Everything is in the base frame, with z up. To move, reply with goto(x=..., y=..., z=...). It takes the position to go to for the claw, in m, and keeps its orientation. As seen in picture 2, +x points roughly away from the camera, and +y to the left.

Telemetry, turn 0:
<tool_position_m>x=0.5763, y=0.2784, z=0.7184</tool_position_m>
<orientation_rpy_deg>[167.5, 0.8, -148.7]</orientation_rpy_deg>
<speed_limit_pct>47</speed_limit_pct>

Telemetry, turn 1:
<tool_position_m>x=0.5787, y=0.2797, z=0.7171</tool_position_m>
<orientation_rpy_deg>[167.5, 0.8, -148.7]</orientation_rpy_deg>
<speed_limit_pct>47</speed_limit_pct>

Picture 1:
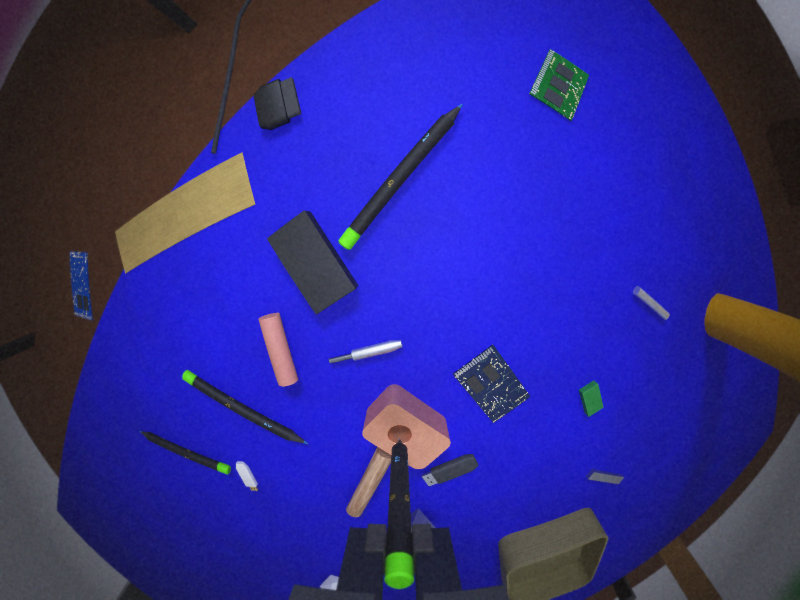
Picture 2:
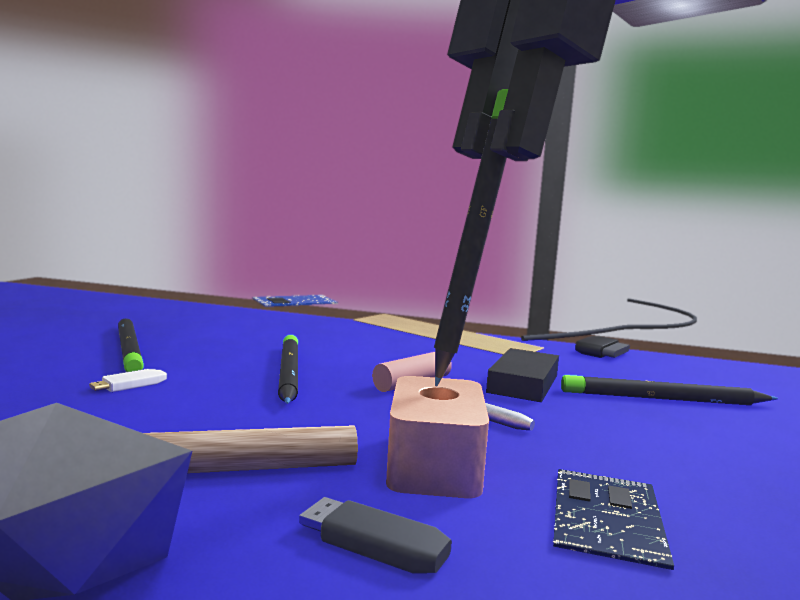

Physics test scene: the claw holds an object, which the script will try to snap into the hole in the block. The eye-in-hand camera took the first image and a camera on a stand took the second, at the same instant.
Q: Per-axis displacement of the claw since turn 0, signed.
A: x=0.0024, y=0.0013, z=-0.0013

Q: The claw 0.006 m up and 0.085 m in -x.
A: goto(x=0.4937, y=0.2797, z=0.7231)
